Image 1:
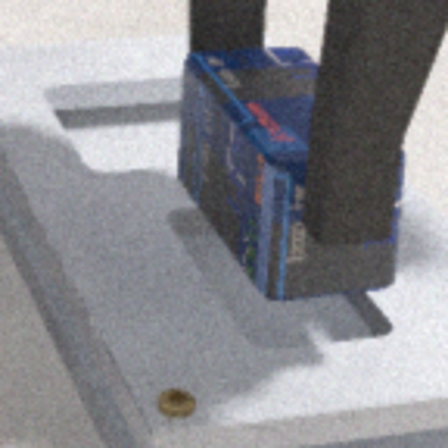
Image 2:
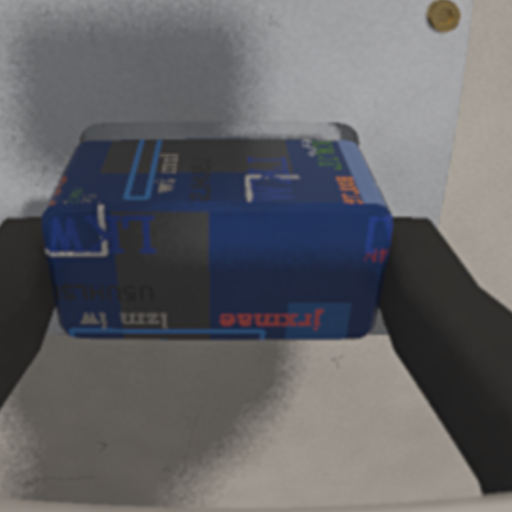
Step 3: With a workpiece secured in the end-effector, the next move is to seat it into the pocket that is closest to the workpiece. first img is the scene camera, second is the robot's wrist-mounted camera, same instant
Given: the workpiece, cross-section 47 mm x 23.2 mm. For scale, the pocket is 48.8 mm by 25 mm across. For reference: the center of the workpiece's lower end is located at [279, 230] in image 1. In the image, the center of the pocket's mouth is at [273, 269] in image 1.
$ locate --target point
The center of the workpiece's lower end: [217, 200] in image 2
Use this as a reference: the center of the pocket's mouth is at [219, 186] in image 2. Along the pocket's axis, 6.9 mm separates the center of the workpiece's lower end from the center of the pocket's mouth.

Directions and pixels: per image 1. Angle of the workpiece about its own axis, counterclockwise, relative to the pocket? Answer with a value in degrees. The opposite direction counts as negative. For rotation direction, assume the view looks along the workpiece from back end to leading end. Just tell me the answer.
0

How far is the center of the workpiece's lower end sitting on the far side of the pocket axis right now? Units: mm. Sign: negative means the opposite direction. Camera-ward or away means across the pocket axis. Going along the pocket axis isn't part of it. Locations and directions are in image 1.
1

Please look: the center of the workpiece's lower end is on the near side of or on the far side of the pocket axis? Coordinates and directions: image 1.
Far side
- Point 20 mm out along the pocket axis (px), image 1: [281, 159]
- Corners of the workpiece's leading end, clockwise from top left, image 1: [178, 177], [289, 167], [393, 288], [268, 302]
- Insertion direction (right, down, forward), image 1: [-0.05, 0.97, 0.23]
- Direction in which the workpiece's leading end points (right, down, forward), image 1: [-0.05, 0.97, 0.23]
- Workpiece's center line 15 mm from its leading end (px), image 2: [217, 247]
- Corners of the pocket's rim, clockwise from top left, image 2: [77, 123], [361, 123], [347, 246], [91, 246]
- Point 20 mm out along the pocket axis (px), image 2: [219, 245]
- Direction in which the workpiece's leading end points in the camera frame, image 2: [0.03, -0.56, 0.83]
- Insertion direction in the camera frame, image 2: [0.03, -0.56, 0.83]
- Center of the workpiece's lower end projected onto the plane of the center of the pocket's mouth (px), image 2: [217, 182]
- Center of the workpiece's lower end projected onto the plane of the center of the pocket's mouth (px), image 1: [277, 267]

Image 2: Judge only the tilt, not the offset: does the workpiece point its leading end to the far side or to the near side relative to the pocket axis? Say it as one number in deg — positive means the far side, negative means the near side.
0
